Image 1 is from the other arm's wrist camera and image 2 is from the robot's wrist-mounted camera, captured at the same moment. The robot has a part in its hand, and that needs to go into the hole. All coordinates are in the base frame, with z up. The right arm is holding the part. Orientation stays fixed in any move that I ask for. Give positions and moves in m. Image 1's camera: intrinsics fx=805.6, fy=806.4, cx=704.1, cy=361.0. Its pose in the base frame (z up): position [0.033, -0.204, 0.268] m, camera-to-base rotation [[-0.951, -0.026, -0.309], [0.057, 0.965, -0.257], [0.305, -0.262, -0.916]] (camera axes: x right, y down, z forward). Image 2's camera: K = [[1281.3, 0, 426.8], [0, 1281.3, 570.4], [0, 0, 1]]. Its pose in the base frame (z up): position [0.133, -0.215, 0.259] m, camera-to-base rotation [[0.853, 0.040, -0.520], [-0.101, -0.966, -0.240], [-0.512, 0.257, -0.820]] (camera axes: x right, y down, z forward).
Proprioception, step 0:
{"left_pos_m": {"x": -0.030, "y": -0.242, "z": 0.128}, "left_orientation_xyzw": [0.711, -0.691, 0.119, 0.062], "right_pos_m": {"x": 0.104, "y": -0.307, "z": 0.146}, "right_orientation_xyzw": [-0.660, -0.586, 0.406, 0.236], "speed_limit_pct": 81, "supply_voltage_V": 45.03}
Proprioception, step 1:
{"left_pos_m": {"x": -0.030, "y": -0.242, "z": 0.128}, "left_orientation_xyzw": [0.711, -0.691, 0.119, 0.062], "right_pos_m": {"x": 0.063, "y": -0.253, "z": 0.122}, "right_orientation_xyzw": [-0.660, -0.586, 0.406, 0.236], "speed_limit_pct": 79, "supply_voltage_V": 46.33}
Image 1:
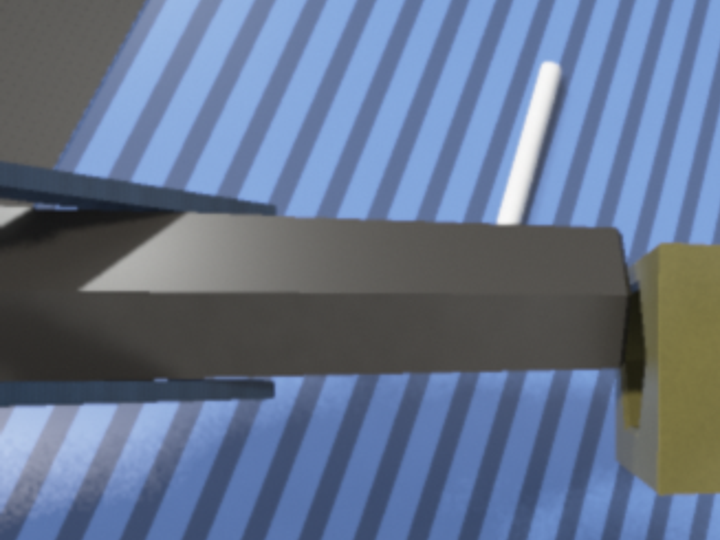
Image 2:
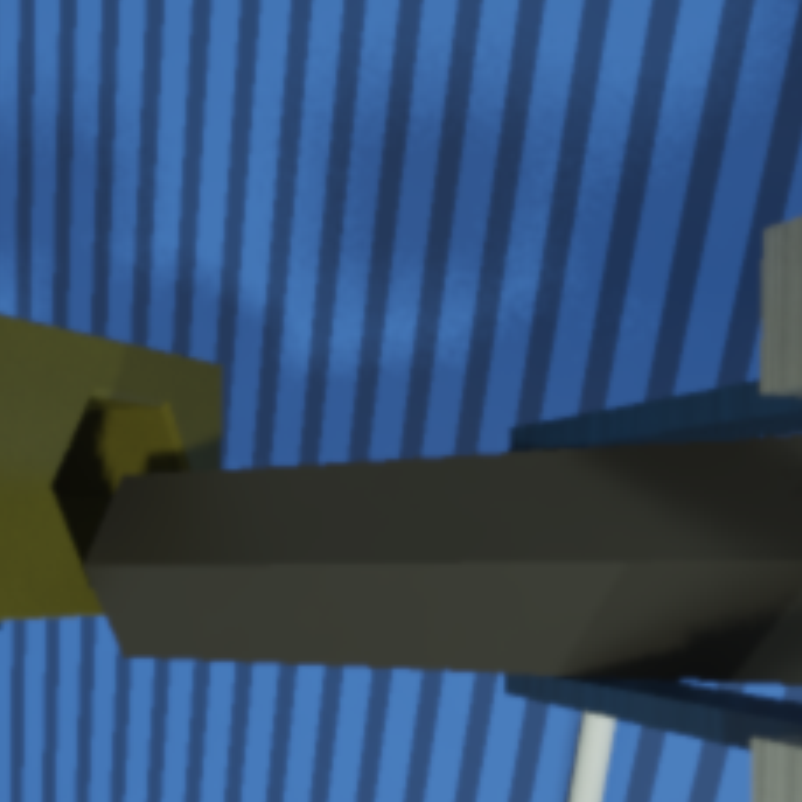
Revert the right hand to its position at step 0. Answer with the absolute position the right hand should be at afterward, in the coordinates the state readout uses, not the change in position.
{"x": 0.104, "y": -0.307, "z": 0.146}
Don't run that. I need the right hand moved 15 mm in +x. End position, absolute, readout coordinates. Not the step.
{"x": 0.078, "y": -0.253, "z": 0.122}
